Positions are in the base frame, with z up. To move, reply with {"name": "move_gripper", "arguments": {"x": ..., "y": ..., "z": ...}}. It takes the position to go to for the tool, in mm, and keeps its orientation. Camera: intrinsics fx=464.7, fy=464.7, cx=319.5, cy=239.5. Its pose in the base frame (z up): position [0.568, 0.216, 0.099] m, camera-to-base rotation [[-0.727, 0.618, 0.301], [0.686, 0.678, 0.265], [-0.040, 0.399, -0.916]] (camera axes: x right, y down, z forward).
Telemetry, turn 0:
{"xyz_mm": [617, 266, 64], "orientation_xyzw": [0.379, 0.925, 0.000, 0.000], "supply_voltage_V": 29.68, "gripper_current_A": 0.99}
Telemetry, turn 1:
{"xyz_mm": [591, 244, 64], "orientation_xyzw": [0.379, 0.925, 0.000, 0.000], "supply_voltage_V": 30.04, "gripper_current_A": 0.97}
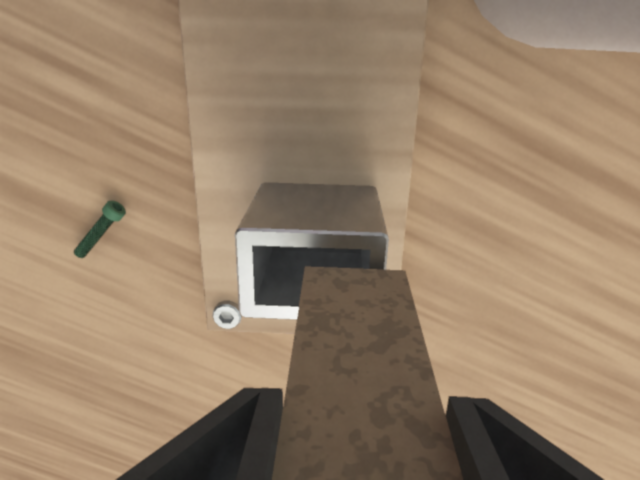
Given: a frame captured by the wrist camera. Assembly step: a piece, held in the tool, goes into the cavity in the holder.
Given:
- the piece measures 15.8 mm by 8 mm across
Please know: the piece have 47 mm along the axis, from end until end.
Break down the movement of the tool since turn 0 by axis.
[-26, -22, 0]

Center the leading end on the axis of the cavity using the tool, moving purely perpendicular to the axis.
{"name": "move_gripper", "arguments": {"x": 595, "y": 238, "z": 64}}

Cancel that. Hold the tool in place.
{"name": "move_gripper", "arguments": {"x": 591, "y": 244, "z": 64}}
